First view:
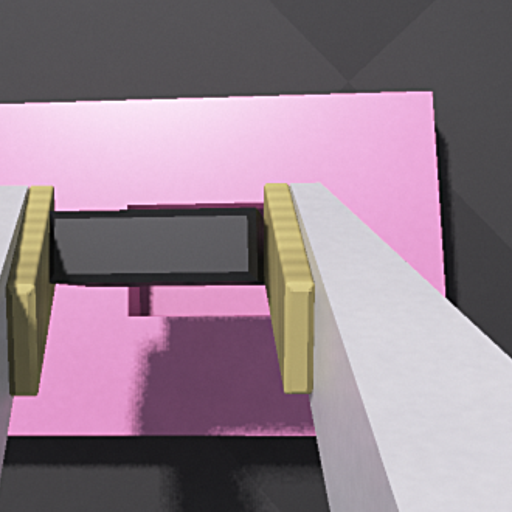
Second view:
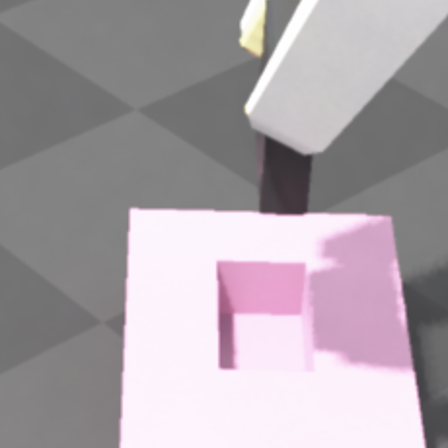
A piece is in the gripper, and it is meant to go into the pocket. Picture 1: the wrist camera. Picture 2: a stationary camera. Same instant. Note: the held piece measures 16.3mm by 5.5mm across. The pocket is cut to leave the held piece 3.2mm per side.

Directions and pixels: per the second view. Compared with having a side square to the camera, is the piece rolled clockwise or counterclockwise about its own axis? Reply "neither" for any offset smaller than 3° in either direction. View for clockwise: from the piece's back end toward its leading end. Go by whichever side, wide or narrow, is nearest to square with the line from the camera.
counterclockwise
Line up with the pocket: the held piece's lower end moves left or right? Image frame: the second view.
left
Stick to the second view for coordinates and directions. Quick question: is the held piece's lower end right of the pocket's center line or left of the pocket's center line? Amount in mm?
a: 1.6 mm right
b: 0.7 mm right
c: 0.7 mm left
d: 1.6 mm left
b
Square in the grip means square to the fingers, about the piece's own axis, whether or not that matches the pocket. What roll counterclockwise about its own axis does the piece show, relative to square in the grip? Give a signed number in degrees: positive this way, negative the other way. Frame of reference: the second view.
0
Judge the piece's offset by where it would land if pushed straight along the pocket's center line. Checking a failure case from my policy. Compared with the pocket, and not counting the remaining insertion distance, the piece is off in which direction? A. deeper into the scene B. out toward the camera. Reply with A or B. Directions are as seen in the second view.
B
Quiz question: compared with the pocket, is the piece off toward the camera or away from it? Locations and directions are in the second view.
Toward it
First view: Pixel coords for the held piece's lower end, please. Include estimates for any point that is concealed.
(180, 255)
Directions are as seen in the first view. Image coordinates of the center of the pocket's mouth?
(231, 258)
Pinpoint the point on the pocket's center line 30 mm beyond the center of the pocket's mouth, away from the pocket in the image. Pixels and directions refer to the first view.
(203, 246)
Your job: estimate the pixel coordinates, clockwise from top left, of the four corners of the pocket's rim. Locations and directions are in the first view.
(127, 205), (334, 200), (339, 314), (127, 316)
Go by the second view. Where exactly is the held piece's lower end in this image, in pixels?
(280, 179)
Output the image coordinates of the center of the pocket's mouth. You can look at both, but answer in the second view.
(263, 314)
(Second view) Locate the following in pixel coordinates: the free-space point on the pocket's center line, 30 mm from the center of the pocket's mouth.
(279, 115)
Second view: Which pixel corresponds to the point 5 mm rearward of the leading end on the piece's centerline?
(283, 144)
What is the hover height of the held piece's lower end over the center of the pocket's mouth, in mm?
22.8 mm
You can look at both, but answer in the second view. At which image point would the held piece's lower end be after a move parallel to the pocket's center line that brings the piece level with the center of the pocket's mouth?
(268, 328)
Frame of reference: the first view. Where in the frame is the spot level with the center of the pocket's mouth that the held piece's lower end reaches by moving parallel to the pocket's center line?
(204, 263)
